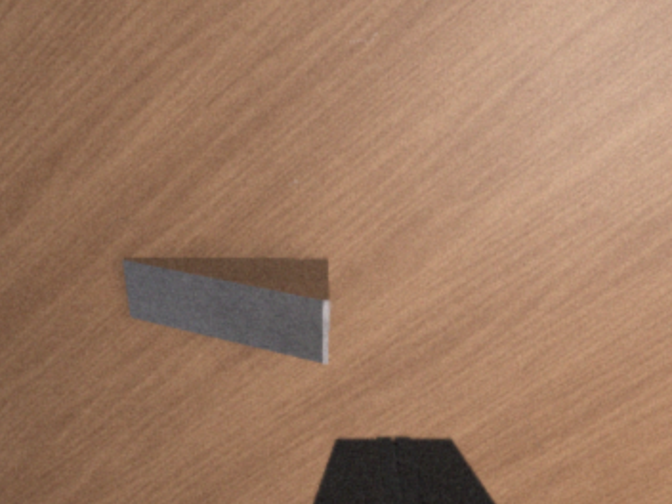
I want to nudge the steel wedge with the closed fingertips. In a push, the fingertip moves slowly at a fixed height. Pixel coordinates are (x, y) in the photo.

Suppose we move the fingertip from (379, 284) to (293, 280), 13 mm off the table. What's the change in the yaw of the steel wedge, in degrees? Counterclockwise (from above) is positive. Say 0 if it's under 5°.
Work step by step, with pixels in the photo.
In the photo, it goes mostly left.
The center of mass is at (254, 301).
The push's line passes above the center of mass.
Pushing left, above the center of mass, turns it counterclockwise.
Answer: 8
